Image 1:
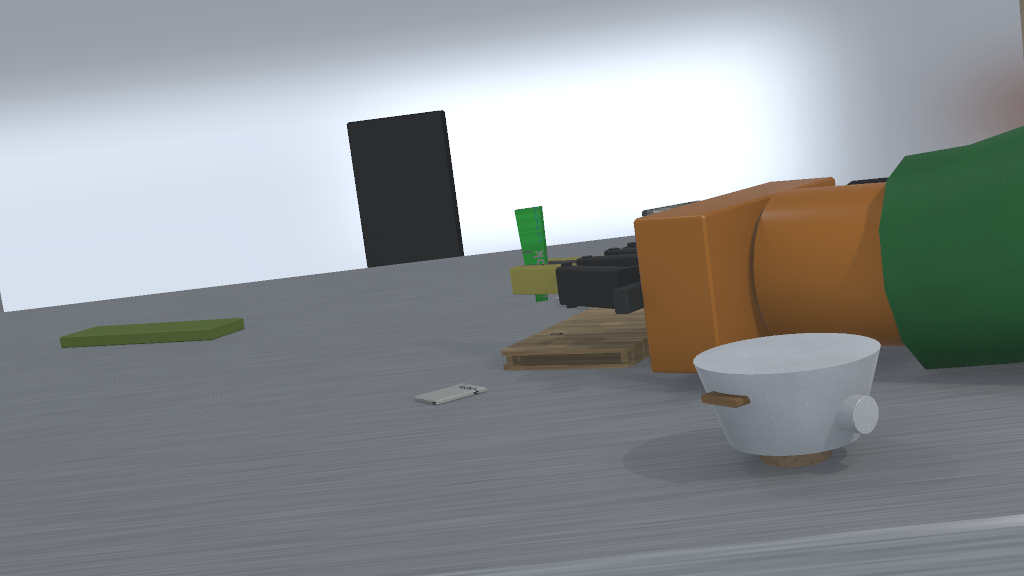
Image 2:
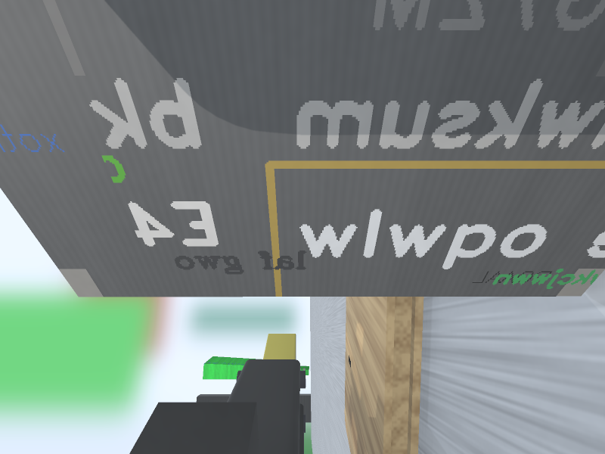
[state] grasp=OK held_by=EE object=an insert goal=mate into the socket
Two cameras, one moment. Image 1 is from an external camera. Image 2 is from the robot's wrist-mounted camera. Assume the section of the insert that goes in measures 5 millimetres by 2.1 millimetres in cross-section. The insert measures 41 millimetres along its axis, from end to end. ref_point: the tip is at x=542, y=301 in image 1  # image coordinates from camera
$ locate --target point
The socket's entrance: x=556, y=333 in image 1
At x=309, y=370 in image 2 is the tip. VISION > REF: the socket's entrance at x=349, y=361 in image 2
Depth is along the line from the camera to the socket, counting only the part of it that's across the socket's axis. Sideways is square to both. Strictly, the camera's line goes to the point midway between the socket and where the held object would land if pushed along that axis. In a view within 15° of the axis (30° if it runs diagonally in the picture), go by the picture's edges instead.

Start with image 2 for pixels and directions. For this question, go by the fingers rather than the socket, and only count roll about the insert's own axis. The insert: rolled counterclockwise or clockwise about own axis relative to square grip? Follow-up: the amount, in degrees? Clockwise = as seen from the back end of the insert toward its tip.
counterclockwise, 24°
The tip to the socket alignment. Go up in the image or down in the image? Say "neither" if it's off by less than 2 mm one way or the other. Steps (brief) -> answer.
Tip at x=309, y=370, socket at x=349, y=361
Gap along the axis ≈ 15.9 mm
Pushed straight in, it lands at x=348, y=370
Its miss has a component of 9.1 px down in the image
Scale that way ≈ 2.78 px/mm
Offset = 9.1 / 2.78 = 3.3 mm
Final answer: up
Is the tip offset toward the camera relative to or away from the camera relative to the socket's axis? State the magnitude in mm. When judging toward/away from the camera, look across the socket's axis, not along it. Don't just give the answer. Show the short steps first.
Image 2: tip at x=309, y=370, socket at x=349, y=361
Image 1: tip at x=542, y=301, socket at x=556, y=333
Let g be the gap along the axis, d the offset away from image 2's camera, and s the offset downward in image 2
s ≈ 3.3 mm
In image 2 it looks 16.4 mm out along the axis: 0.99 g + 0.14 d = 16.4
In image 1 it looks -4.5 mm across the axis (right is positive): -1.0 d + 0.05 s = -4.5
Solving: g = 15.9 mm, d = 4.7 mm
Final answer: away, 4.7 mm
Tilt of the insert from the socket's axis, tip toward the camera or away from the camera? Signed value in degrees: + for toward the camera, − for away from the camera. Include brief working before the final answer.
If it were straight, the insert would be seen about 89° from end-on
It's seen about 90° from end-on
Its back end leans 90 - 89 = 1° away from the camera, so its tip points toward the camera
Final answer: 1
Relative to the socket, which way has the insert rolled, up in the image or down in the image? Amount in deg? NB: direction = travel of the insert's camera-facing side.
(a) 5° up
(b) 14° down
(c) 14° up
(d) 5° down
c
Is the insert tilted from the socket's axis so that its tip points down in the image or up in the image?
down
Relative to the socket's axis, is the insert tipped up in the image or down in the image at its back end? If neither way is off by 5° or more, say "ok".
ok
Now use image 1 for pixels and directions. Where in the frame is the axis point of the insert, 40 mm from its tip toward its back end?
x=528, y=210
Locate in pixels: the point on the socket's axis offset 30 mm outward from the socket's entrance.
x=548, y=266
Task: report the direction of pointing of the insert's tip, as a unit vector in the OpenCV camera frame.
[0.15, 0.98, 0.11]
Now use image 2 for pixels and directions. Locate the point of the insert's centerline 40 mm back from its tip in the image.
x=210, y=367
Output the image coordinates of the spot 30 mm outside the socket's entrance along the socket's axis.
x=273, y=361
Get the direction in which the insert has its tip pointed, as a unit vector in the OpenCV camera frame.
[1.00, 0.02, -0.03]
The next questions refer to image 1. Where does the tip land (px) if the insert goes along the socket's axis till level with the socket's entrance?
x=546, y=336
